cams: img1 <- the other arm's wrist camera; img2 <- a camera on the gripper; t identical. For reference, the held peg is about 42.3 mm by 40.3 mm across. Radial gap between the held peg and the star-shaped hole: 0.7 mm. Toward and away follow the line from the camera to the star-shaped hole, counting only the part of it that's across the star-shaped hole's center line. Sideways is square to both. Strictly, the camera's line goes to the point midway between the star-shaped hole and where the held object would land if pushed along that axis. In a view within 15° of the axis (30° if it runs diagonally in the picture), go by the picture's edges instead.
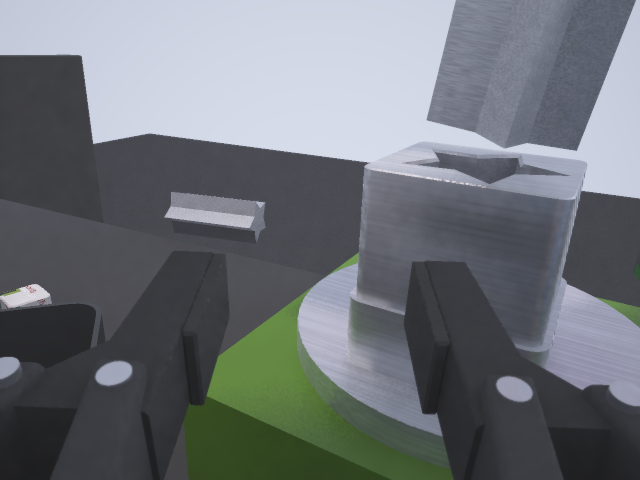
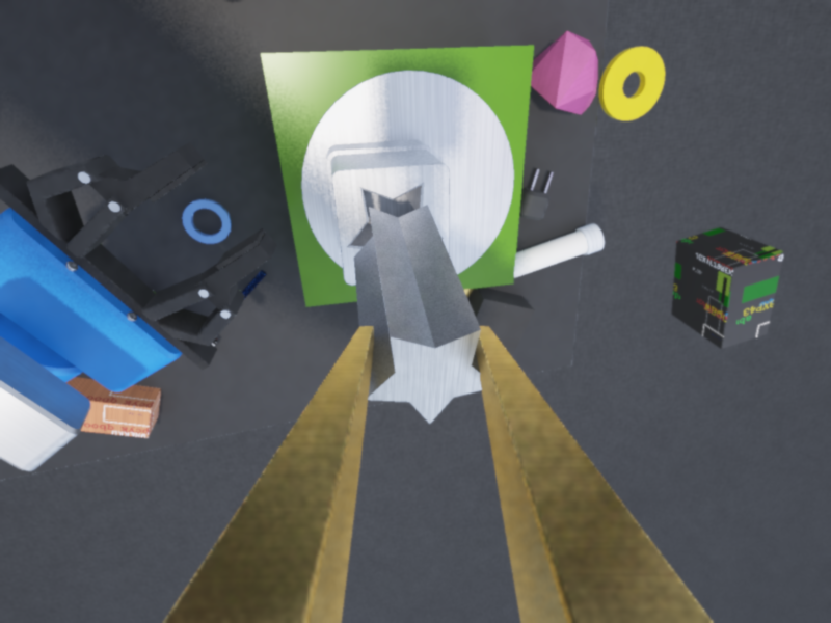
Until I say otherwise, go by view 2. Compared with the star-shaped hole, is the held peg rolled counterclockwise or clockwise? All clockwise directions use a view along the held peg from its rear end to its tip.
clockwise
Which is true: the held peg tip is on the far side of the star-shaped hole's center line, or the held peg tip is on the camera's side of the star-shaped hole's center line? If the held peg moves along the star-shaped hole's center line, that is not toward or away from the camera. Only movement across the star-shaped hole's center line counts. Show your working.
View 2: tip at (398, 241), star-shaped hole at (395, 227)
View 1: tip at (498, 130), star-shaped hole at (481, 163)
Let g be the gap along the axis, d the offset away from view 2's camera, and s the offset to the right in view 2
s ≈ -1.3 mm
In view 2 it looks 6.6 mm out along the axis: 0.33 g + 0.94 d + 0.01 s = 6.6
In view 1 it looks 10.3 mm out along the axis: 0.98 g + 0.03 d + 0.2 s = 10.3
Solving: g = 10.7 mm, d = 3.3 mm
Answer: far side
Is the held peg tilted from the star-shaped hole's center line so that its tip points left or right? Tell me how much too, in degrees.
4 degrees right
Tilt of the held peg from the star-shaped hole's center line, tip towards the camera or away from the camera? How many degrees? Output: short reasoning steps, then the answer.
If it were straight, the held peg would be seen about 21° from end-on
It's seen about 29° from end-on
Its rear end leans 29 - 21 = 8° away from the camera, so its tip points towards the camera
Answer: 8 degrees towards
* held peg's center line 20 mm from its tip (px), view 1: (520, 59)
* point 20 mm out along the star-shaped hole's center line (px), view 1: (491, 96)
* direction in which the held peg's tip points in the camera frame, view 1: [-0.15, 0.88, 0.45]
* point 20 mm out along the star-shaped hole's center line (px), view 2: (401, 241)
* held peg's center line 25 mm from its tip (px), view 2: (405, 270)
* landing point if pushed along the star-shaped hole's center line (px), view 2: (395, 234)
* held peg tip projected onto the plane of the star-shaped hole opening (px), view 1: (492, 165)
